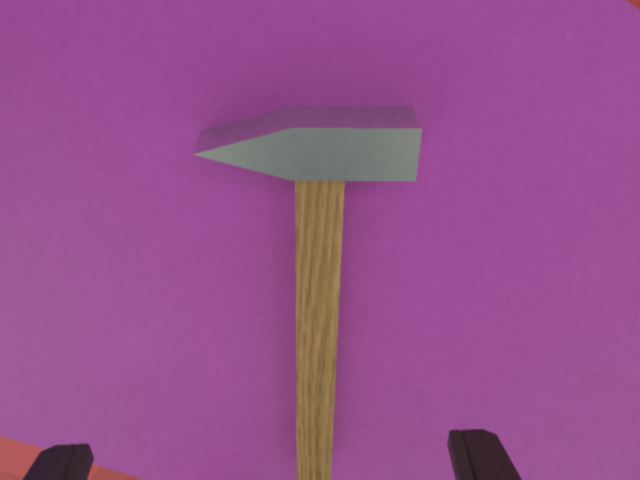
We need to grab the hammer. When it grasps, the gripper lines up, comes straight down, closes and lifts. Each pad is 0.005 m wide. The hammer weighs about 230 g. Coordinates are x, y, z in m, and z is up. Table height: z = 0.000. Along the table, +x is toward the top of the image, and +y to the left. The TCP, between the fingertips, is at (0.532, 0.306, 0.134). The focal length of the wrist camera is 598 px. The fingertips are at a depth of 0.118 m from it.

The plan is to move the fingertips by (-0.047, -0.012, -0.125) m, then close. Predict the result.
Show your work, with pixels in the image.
Open fingertips: (232, 264) and (401, 258)
Their height above the table: 0.009 m
Way in: clear.
The fingers overlap it by 0.006 m from their tips.
Width at the pads: 0.018 m
Once gripped, the pads press on it head-on.
Weight: about 230 g
Center of mass: (325, 177), 0.039 m horizontally from the middle of where it's gripped
The pads can hold that.
Answer: It's held firmly, and lifts cleanly.

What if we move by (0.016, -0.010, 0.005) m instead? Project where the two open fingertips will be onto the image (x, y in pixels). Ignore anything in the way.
(120, 416) and (517, 402)

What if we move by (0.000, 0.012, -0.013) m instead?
(54, 399) and (381, 387)
